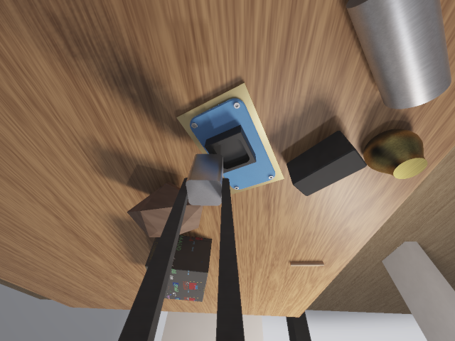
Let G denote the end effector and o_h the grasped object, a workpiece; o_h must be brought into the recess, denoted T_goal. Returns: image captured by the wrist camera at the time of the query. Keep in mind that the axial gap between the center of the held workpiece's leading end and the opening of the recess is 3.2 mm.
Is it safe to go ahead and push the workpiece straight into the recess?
No. Tilt the workpiece's tail end 6° to the far side, pivoting on its leading end. Turn it 28° counterclockwise, as seen from its tail end. Move the workpiece 17 mm right and 12 mm to the near side. Then push it straight in.
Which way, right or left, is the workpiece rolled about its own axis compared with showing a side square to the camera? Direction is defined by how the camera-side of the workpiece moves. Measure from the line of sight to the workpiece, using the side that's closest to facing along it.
Left
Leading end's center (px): [209, 165]
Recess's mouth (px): [231, 154]
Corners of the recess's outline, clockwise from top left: [209, 148], [238, 137], [251, 160], [224, 170]
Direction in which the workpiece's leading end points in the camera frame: [0.02, -0.58, 0.81]
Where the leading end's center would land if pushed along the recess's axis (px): [209, 163]
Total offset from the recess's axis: 21 mm
